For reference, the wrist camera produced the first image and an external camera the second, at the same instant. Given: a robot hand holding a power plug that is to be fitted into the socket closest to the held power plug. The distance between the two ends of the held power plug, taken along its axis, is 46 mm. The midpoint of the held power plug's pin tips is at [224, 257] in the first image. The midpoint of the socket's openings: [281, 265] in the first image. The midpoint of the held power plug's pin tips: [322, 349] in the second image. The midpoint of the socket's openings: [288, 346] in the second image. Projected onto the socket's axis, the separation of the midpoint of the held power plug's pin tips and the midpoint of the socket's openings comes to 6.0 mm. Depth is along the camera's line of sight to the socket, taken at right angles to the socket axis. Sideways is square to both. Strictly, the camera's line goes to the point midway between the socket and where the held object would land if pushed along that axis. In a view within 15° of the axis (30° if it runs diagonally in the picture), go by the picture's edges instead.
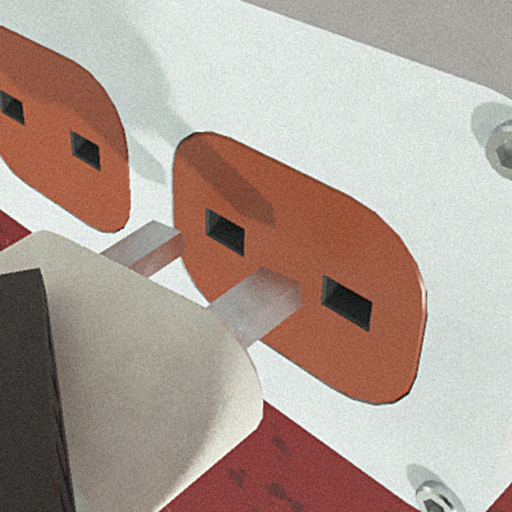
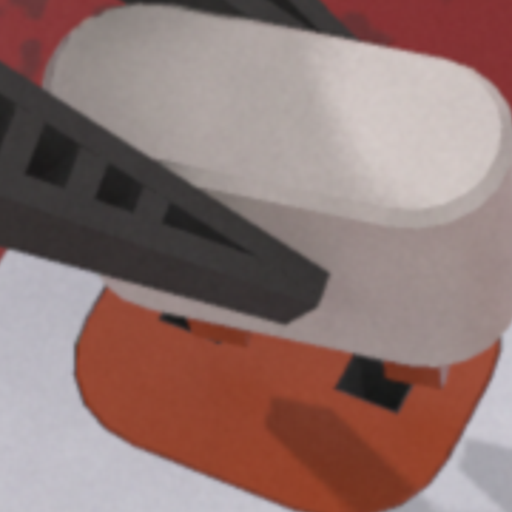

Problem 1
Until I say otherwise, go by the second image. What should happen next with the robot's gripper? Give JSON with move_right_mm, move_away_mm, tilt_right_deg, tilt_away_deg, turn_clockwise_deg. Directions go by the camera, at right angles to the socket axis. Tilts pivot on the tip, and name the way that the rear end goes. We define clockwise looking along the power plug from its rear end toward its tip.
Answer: {"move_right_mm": -3.6, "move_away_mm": 4.8, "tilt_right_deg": 0, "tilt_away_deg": 0, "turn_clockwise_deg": 10}
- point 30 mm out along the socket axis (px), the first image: [133, 374]
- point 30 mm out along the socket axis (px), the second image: [256, 198]
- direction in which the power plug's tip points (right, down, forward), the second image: [0.01, 0.44, 0.90]
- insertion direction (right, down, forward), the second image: [0.01, 0.44, 0.90]
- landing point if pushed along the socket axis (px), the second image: [327, 376]
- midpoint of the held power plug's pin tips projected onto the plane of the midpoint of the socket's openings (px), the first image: [251, 239]
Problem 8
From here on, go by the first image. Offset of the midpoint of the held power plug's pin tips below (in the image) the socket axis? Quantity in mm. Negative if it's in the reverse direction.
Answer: -6
